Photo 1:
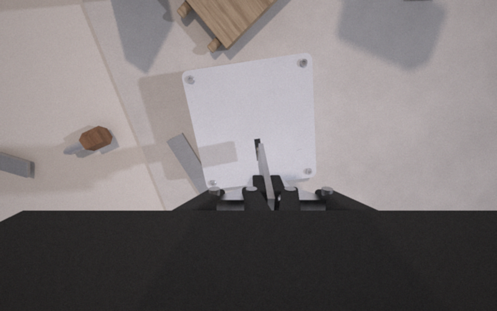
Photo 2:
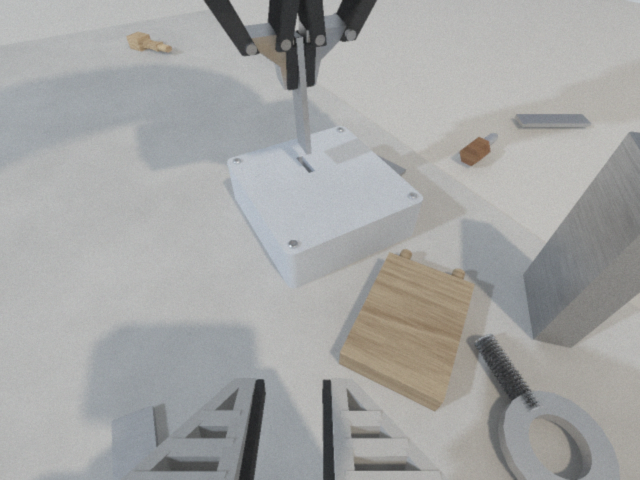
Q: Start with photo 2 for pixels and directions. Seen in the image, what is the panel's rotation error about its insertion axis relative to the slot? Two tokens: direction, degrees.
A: clockwise 8
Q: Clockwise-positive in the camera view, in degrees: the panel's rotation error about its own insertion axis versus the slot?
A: 8°
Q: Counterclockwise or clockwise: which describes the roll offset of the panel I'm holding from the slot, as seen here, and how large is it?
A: Clockwise, 8°.
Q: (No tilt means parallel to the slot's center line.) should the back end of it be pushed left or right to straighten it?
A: right
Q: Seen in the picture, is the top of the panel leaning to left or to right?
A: left
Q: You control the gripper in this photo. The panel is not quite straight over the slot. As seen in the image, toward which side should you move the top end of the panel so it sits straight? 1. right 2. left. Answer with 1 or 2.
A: 1
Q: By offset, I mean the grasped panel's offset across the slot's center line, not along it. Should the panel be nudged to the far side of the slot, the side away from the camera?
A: Yes
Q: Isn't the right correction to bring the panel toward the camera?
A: No
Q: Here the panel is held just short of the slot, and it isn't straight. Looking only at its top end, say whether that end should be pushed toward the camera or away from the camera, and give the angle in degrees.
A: Toward the camera, 5°
